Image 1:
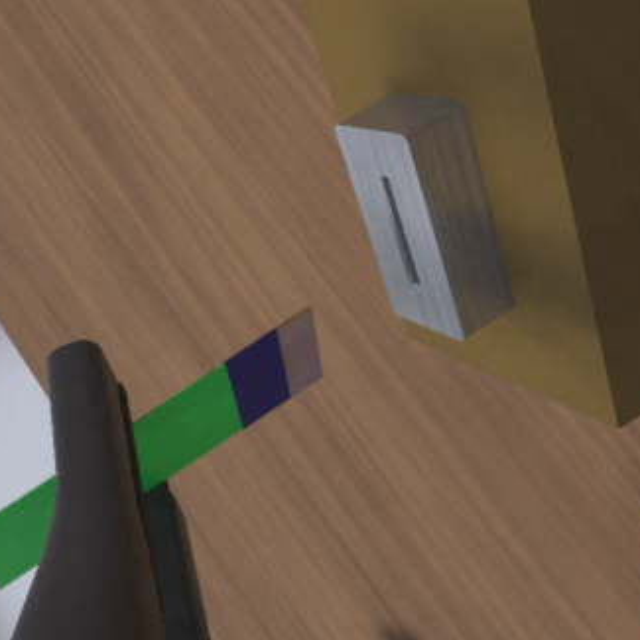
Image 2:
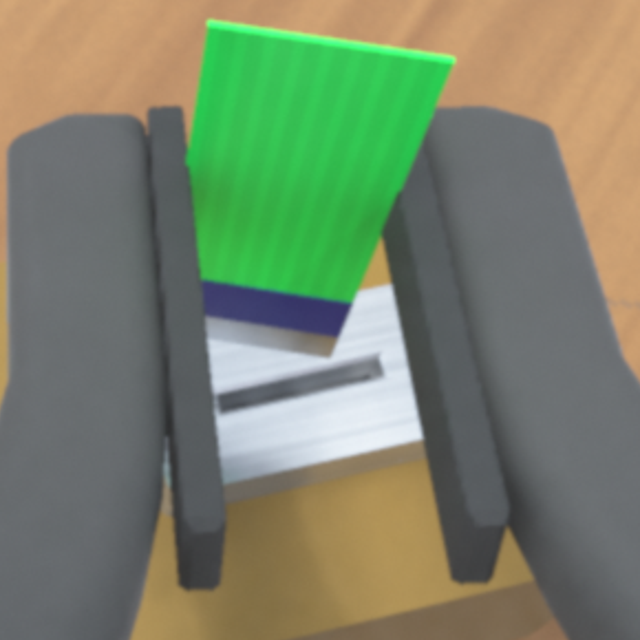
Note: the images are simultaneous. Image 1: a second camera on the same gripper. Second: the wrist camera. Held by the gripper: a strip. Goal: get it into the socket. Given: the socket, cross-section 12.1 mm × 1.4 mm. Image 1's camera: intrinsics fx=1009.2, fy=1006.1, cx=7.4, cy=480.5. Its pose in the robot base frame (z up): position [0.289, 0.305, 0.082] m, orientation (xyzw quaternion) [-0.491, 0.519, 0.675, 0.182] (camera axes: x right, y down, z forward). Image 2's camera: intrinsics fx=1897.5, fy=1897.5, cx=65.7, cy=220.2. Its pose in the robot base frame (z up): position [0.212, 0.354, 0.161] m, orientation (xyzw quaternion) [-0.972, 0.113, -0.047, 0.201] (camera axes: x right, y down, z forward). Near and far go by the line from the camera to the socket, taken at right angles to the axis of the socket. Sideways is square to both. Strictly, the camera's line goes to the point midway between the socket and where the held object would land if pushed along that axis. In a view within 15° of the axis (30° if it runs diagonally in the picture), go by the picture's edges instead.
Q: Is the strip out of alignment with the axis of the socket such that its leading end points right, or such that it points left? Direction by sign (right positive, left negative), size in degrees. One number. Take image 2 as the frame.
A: 2

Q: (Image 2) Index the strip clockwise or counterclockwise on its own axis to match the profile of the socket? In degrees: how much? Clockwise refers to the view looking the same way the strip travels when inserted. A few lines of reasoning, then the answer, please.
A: Across its leading end, its midline runs from (160, 328) to (330, 355)
Matched to the socket, that would run from (162, 361) to (326, 323)
So it's rolled about 23° clockwise
Answer: 23° counterclockwise

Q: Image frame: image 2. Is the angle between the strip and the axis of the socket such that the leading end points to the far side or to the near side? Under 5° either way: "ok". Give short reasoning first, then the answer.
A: Leading end at (245, 342)
30 mm back along its center line: (302, 142)
If it were straight, that would be at (324, 136)
The difference has a component of 14.0 px to the near side
At about 17.79 px/mm, that's 14.0 / 17.79 = 0.8 mm
Its rear end leans asin(0.8 / 30) = 2° that way, so its leading end points to the far side
Answer: ok

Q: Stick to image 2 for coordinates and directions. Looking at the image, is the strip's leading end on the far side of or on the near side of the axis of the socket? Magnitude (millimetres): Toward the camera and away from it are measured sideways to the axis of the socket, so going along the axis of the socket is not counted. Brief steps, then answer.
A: Image 2: leading end at (245, 342), socket at (301, 383)
Image 1: leading end at (316, 342), socket at (399, 234)
Let g be the gap along the axis, d the offset away from image 2's camera, and s the offset to the right in image 2
s ≈ -4.6 mm
In image 2 it looks 0.8 mm out along the axis: 0.36 g + 0.93 d + 0.04 s = 0.8
In image 1 it looks 11.6 mm out along the axis: 0.9 g + 0.18 d - 0.4 s = 11.6
Solving: g = 11.5 mm, d = -3.4 mm
Answer: 3.4 mm to the near side

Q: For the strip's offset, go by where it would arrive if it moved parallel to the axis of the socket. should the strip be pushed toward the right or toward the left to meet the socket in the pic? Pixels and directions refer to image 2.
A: toward the right

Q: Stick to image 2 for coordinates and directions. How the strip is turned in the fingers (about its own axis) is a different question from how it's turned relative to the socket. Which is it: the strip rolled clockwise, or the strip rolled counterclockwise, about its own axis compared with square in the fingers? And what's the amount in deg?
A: 11° clockwise
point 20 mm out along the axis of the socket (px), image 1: (225, 340)
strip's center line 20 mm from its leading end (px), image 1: (150, 452)
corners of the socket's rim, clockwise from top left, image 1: (377, 177), (386, 179), (420, 288), (411, 284)
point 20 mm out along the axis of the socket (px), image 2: (353, 277)
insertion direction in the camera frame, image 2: [-0.05, 0.40, 0.91]
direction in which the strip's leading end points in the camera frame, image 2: [-0.01, 0.39, 0.92]
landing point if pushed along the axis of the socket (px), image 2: (223, 398)
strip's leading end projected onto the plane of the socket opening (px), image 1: (413, 282)

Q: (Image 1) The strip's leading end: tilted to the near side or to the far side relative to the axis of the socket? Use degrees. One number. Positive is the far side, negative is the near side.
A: -1

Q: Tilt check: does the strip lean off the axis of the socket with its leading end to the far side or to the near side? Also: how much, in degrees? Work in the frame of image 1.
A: 1° to the near side
